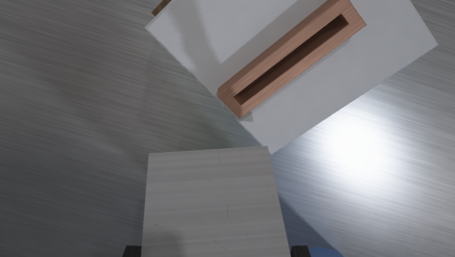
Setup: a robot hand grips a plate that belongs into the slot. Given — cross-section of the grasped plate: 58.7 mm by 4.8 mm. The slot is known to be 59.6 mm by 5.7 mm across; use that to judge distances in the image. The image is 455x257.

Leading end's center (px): (208, 151)
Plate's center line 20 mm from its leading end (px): (211, 189)
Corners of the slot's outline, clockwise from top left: (233, 97), (341, 13), (348, 24), (240, 105)
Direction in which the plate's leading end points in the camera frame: [-0.07, -0.75, 0.66]
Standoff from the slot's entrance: 7.2 mm
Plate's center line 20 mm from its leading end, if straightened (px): (205, 178)
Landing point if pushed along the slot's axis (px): (209, 143)

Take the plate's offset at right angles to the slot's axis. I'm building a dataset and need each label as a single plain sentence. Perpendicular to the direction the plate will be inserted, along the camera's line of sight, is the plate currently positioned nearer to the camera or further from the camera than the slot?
It is positioned further from the camera.

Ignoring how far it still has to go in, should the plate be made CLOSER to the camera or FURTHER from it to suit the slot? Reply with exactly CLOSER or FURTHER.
CLOSER

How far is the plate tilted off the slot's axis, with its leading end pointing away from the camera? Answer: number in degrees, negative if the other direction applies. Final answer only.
-23

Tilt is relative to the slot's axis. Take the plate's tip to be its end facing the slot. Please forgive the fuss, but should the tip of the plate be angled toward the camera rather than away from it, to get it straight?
No

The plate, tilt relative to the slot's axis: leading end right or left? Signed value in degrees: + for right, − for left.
-5

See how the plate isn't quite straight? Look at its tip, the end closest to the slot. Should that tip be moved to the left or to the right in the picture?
Right

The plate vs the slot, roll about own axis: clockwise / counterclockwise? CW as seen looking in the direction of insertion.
Clockwise

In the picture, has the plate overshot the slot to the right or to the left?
It has overshot to the left.

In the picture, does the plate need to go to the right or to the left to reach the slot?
It needs to go to the right.
